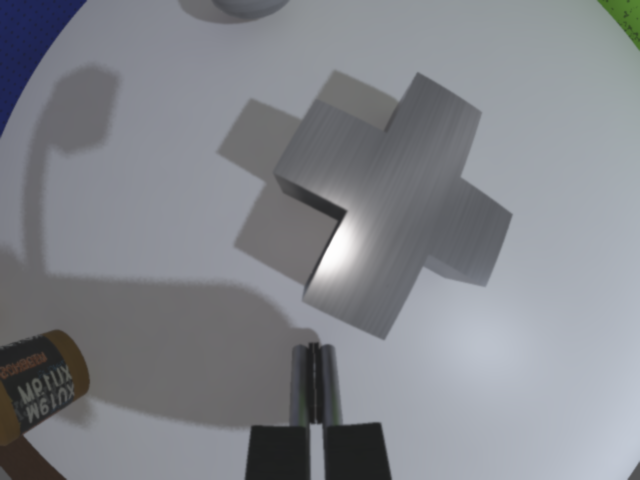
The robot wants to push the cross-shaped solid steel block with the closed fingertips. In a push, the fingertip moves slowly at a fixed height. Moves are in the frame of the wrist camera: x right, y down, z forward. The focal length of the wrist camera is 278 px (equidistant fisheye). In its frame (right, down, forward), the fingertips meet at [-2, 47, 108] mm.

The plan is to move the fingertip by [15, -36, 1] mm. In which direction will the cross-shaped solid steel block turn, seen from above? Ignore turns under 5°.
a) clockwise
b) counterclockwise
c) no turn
c
